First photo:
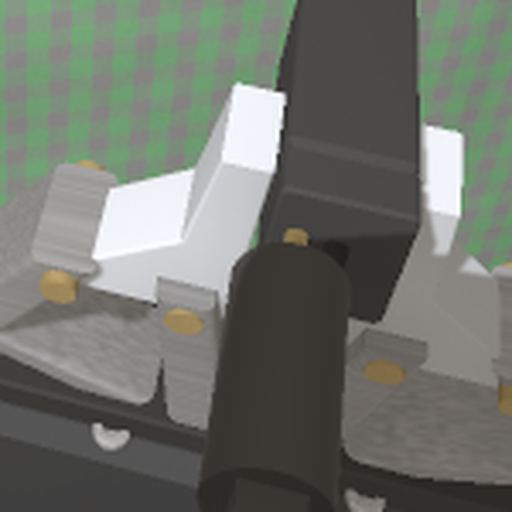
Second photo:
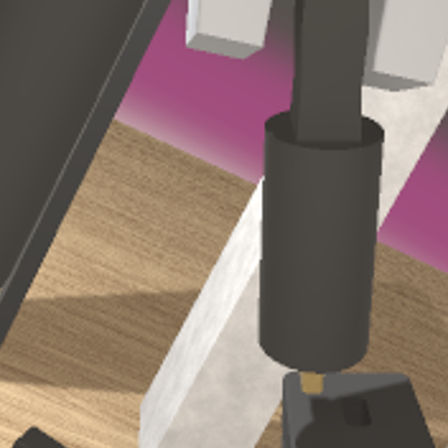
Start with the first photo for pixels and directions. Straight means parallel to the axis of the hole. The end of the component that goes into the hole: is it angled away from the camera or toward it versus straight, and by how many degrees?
Toward the camera, 4°
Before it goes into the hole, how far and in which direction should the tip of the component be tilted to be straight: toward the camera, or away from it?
4° away from the camera
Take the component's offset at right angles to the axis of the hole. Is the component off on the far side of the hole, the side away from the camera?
No
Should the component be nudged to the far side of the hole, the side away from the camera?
Yes
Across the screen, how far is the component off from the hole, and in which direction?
4 mm to the left
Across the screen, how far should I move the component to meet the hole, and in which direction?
4 mm to the right
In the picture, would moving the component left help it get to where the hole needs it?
No
